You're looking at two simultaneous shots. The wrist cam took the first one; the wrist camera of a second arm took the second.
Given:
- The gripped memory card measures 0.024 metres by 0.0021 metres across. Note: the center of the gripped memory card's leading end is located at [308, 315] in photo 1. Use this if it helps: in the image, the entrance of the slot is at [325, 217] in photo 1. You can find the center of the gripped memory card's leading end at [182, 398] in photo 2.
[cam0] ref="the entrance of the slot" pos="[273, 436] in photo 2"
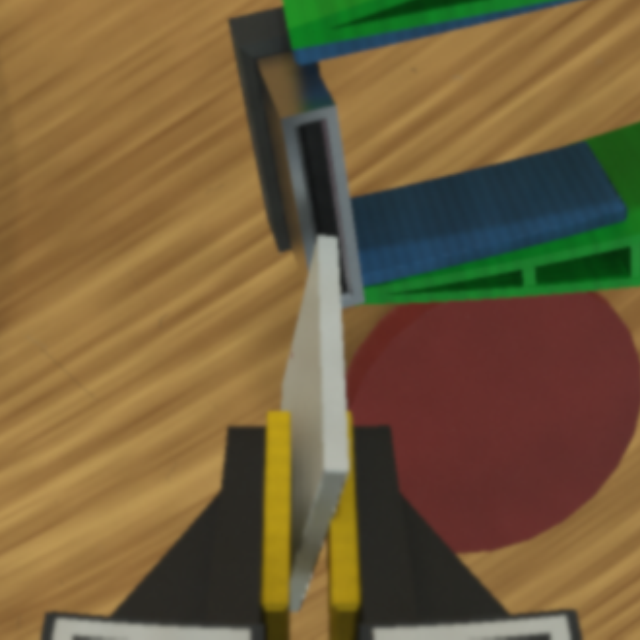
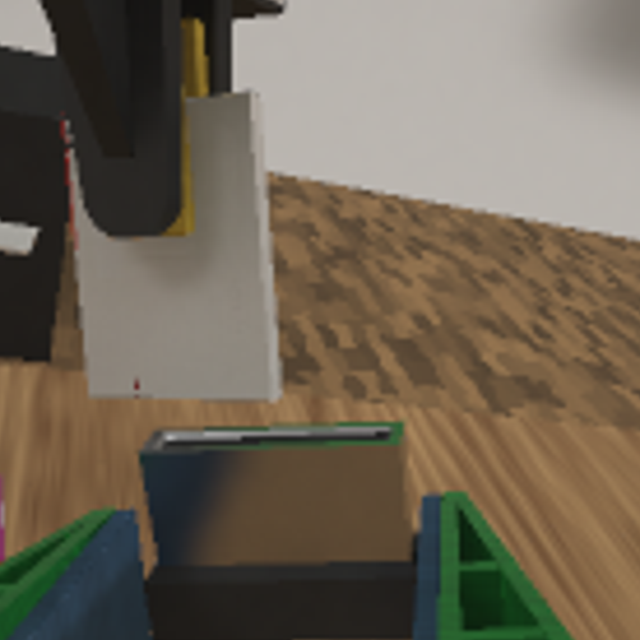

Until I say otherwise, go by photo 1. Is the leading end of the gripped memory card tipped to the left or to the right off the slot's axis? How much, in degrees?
13° right
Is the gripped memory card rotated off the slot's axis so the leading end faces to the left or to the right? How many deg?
13° right
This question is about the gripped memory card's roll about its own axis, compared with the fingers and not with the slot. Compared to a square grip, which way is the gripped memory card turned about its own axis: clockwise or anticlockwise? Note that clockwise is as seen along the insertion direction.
clockwise
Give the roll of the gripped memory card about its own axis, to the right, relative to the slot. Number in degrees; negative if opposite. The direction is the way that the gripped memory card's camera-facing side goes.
18
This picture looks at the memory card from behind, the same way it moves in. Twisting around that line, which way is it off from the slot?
Clockwise.
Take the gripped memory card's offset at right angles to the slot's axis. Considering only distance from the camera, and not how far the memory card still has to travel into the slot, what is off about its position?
It is too far from the camera
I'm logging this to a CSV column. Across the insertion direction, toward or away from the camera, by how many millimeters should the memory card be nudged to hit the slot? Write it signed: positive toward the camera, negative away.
10.0
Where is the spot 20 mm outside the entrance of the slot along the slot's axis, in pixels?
[377, 335]
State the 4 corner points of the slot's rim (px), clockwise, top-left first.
[299, 128], [322, 122], [349, 295], [328, 301]
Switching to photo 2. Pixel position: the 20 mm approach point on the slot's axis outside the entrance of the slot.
[250, 255]
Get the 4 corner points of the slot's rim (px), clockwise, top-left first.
[165, 435], [388, 427], [385, 437], [158, 445]
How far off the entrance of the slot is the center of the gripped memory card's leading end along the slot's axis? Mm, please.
3.1 mm
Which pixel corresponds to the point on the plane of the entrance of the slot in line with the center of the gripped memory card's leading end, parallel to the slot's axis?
[186, 423]
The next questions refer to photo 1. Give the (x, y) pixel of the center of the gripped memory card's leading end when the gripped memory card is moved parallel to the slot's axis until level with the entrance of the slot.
[301, 298]
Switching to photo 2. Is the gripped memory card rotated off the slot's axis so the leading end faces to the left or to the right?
left
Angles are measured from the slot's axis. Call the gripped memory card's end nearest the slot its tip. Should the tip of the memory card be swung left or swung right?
It should be swung right.
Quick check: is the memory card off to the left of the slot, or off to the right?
It's off to the left.
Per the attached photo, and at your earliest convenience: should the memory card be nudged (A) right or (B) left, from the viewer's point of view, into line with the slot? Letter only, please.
A
